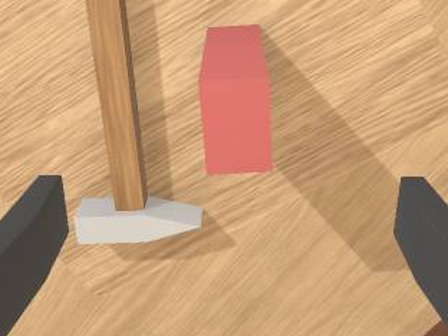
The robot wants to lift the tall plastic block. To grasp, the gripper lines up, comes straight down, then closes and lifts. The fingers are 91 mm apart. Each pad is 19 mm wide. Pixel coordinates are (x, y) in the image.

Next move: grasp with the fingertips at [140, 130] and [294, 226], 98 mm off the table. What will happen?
The fingers miss it, and close on air.
